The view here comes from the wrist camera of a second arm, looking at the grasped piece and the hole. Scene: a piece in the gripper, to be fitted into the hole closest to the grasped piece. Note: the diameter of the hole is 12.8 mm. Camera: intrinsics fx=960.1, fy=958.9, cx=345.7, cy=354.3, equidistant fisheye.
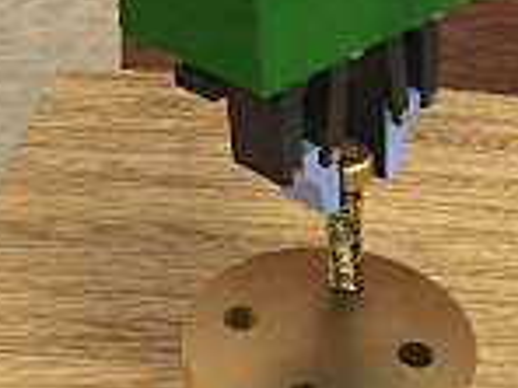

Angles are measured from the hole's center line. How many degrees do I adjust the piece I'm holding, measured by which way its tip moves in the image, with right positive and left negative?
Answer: -6°

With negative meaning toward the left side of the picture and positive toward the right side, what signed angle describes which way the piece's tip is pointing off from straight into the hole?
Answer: +6°

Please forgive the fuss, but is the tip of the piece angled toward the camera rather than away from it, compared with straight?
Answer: No

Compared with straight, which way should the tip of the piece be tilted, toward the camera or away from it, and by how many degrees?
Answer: Toward the camera, 5°
